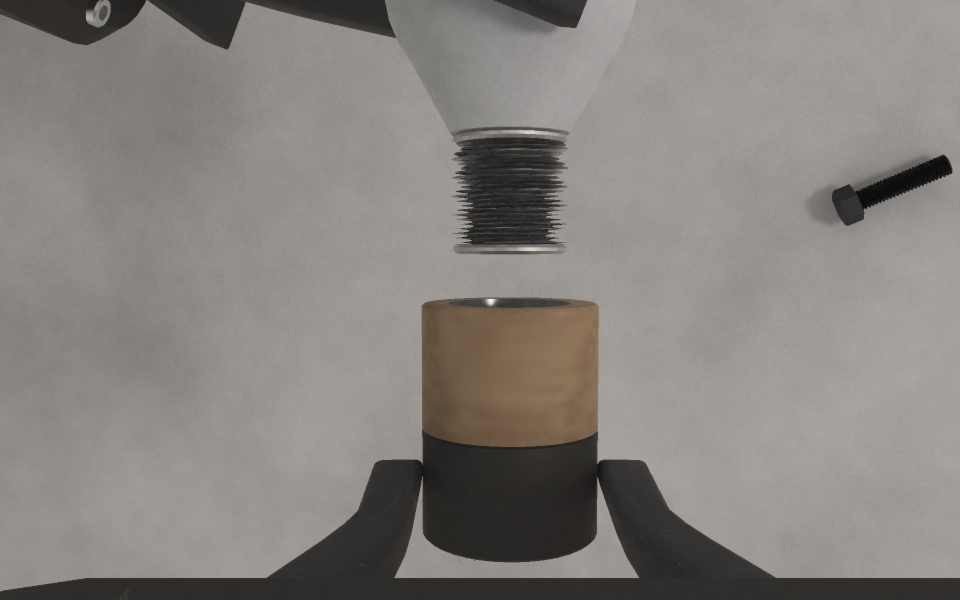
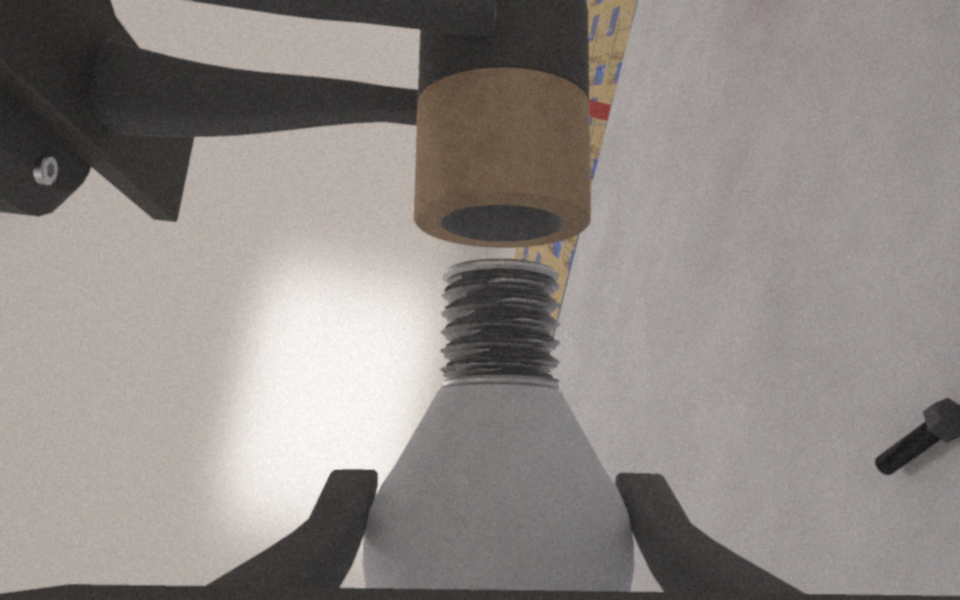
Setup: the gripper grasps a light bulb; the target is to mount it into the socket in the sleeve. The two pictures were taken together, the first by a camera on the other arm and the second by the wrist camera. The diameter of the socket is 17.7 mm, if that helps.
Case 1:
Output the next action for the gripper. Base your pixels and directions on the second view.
It's lined up and straight, so slide it straight in.
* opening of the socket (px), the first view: (509, 303)
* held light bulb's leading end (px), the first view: (509, 253)
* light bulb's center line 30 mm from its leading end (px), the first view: (510, 41)
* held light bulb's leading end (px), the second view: (500, 272)
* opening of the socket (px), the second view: (501, 224)
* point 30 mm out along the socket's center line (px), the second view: (499, 434)
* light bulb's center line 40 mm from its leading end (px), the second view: (497, 565)
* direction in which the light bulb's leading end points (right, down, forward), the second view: [0.01, -0.98, 0.22]
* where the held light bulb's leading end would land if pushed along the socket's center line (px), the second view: (501, 224)
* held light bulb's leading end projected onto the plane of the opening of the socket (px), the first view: (509, 303)
